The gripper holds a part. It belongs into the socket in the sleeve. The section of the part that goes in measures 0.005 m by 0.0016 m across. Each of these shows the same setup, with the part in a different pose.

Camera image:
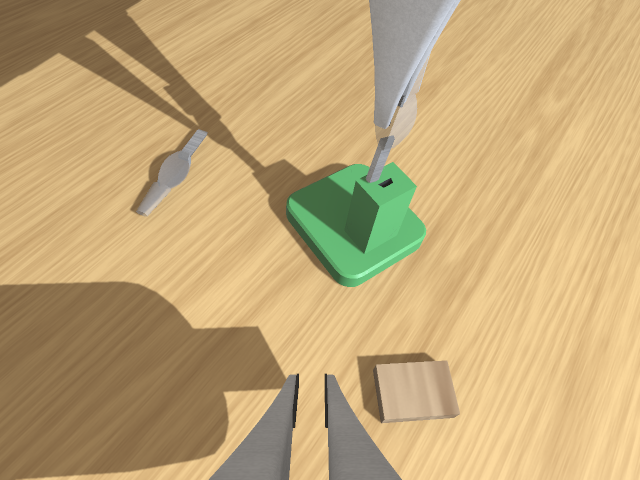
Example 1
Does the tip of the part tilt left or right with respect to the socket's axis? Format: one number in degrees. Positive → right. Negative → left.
-4
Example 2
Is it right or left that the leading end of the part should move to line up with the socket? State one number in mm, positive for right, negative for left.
+4.6
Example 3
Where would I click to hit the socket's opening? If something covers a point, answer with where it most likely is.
[386, 183]
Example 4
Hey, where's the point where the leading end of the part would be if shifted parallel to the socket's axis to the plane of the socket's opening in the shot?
[372, 181]

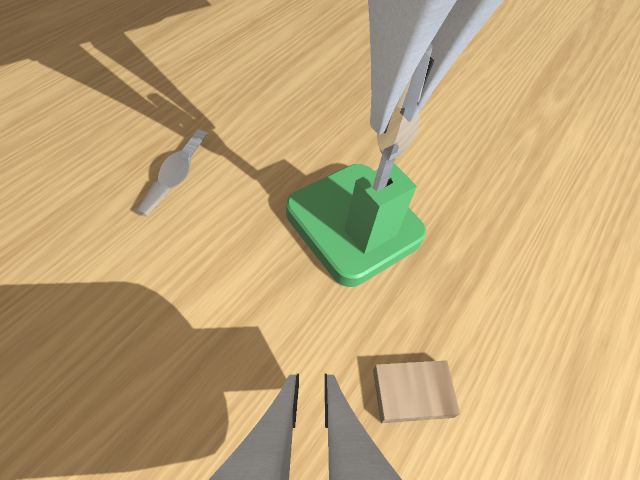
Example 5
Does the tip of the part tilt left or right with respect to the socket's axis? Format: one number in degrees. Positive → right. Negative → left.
0
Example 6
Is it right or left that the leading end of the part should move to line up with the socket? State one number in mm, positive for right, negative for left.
+1.7
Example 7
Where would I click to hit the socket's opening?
[386, 183]
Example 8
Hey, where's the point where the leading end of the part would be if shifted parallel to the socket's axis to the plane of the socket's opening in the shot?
[377, 194]

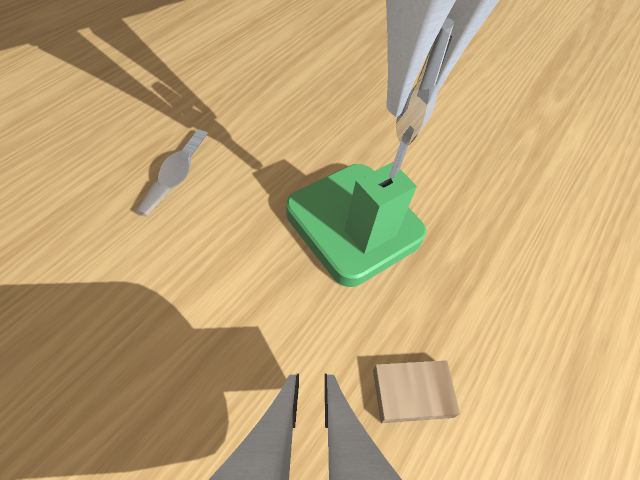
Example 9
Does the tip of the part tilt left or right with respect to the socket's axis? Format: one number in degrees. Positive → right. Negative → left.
-1
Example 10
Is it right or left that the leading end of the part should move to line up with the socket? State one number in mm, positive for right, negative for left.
-1.4
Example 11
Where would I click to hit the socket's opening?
[386, 183]
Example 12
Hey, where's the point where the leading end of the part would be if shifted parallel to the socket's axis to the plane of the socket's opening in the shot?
[388, 189]
